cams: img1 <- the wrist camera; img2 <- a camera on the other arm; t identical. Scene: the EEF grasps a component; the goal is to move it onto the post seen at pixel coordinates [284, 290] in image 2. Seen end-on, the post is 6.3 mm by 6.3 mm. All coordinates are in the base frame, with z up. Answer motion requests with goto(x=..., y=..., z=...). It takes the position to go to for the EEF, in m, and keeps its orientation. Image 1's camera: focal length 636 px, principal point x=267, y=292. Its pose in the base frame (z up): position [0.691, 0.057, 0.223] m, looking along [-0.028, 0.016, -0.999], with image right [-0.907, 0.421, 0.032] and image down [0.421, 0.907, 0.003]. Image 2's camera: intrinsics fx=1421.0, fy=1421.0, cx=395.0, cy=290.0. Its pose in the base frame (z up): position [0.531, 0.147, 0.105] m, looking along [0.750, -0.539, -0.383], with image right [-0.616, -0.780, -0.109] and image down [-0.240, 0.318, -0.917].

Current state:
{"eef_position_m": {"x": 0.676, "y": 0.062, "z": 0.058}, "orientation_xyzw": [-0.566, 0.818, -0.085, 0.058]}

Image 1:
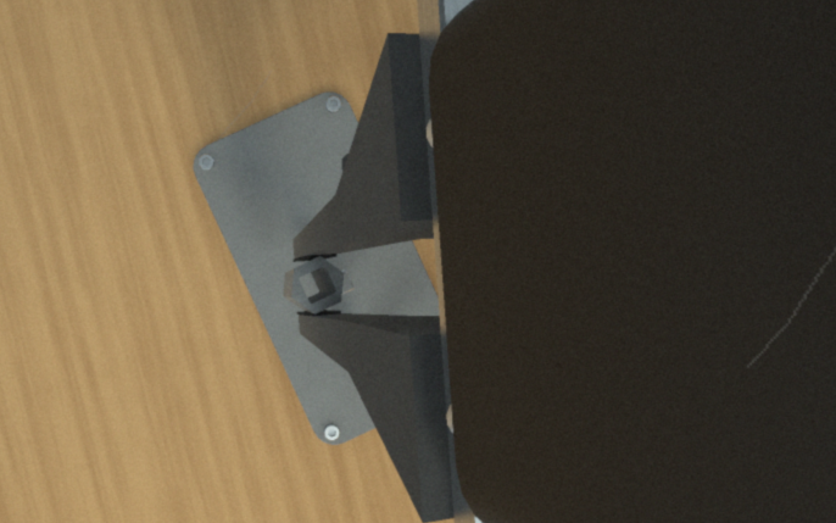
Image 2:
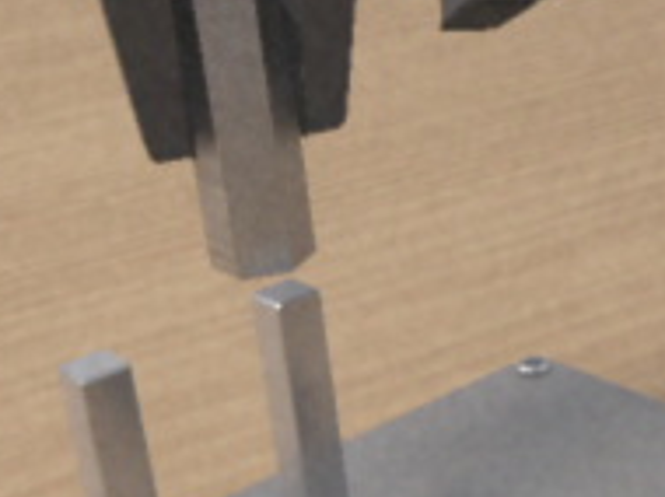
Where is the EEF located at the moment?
{"x": 0.676, "y": 0.062, "z": 0.058}
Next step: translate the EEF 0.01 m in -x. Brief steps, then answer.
Now at {"x": 0.676, "y": 0.062, "z": 0.058}
Move by {"x": -0.010, "y": 0.000, "z": 0.000}
x: 0.676 - 0.010 = 0.666
y: 0.062 + 0.000 = 0.062
z: 0.058 + 0.000 = 0.058
Answer: goto(x=0.666, y=0.062, z=0.058)
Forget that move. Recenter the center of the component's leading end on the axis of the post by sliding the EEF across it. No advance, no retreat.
goto(x=0.666, y=0.066, z=0.058)
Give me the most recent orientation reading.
[-0.566, 0.818, -0.085, 0.058]
